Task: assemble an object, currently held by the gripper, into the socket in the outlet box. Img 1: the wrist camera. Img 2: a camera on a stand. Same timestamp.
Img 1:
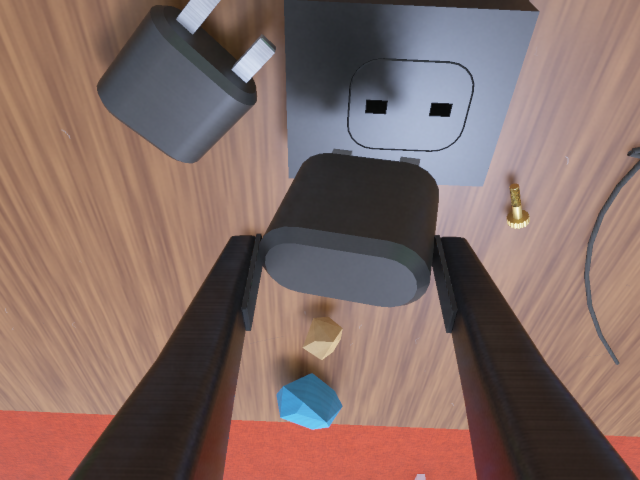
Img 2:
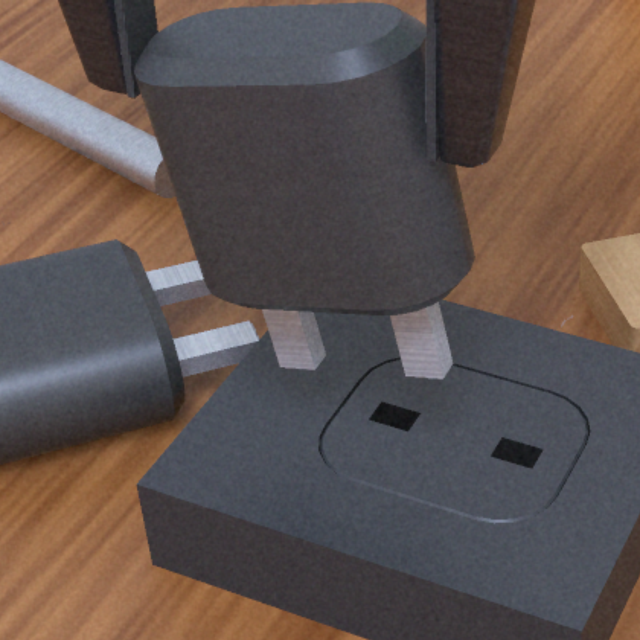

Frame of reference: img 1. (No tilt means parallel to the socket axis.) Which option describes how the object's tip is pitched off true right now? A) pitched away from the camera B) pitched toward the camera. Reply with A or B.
A

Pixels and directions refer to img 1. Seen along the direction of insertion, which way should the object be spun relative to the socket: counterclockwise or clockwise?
It should be spun clockwise.

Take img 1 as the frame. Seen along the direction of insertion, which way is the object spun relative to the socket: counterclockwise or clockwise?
It's spun counterclockwise.

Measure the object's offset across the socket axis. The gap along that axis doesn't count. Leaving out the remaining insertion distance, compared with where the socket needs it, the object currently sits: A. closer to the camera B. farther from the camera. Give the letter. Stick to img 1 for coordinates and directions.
B

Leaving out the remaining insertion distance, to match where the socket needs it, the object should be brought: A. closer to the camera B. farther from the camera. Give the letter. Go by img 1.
A

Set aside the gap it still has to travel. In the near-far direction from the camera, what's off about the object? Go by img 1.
It's too far from the camera.

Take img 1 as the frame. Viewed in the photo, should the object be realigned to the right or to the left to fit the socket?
Right

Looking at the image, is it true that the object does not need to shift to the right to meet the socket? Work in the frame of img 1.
No

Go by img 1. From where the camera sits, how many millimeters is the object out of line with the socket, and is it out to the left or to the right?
13.0 mm, to the left

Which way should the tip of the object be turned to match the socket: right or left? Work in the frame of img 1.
Left
